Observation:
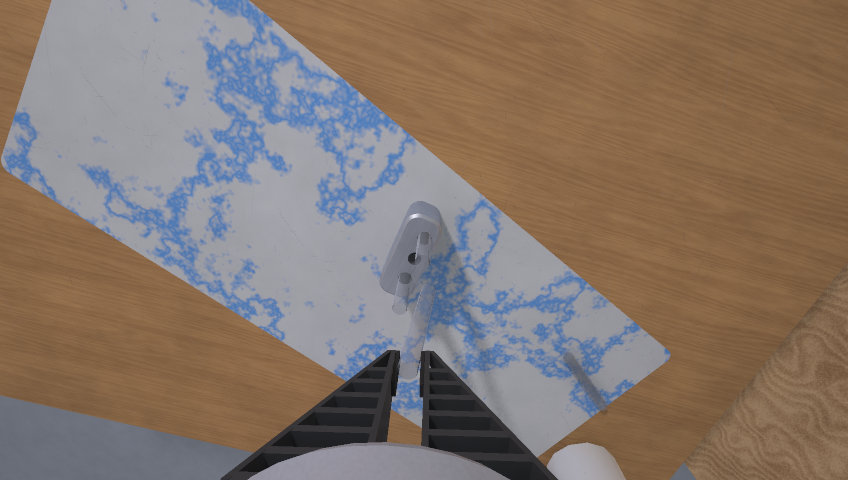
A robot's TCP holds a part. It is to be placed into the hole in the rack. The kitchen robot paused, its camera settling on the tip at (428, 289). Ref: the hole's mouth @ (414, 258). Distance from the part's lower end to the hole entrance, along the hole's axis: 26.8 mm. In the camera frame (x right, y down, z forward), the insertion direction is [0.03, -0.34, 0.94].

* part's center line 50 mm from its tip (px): (414, 341)
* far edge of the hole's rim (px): (414, 264)
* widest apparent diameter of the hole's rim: 13 px
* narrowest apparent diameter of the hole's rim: 12 px
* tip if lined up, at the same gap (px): (412, 276)
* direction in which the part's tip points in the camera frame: [0.14, -0.33, 0.93]
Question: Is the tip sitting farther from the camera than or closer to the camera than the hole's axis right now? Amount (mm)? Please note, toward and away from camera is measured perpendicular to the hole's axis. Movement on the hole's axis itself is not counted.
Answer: farther, 7.3 mm
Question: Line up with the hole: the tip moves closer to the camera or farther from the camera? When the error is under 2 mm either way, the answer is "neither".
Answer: closer
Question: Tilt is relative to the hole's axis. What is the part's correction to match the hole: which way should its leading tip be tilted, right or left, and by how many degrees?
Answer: Left, 6 degrees
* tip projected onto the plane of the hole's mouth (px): (429, 270)
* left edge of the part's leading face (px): (422, 288)
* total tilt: 6°
